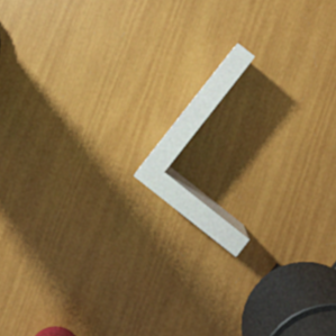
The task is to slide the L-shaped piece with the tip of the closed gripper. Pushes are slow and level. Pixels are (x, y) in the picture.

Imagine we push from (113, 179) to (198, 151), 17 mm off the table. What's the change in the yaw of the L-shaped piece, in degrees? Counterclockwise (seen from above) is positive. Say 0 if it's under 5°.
0
